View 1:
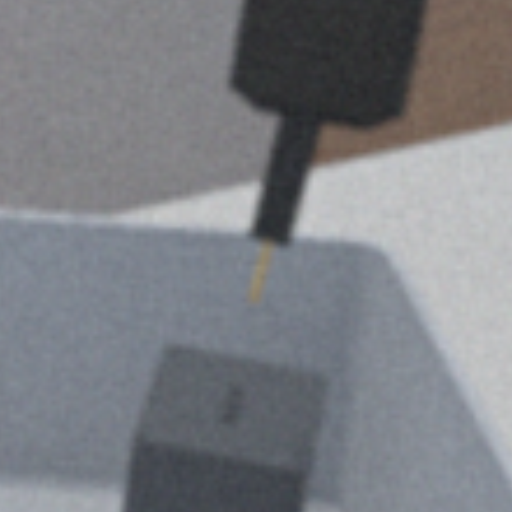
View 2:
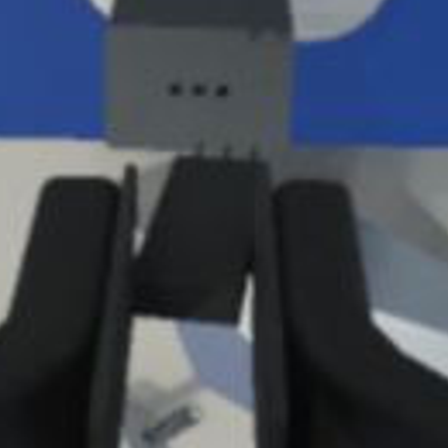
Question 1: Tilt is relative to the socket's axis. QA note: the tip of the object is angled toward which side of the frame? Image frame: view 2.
Right

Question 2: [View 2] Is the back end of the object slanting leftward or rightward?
It slants leftward.

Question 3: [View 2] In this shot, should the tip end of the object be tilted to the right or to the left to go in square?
It should be tilted to the left.

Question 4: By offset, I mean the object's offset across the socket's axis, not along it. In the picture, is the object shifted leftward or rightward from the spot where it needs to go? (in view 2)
It's shifted rightward.

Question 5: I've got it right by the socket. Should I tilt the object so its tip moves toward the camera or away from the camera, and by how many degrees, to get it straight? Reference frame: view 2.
Tip toward the camera, 5°

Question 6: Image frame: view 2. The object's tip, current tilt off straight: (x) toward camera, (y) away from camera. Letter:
y

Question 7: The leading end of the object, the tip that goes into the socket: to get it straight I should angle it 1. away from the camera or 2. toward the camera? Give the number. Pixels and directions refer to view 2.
2
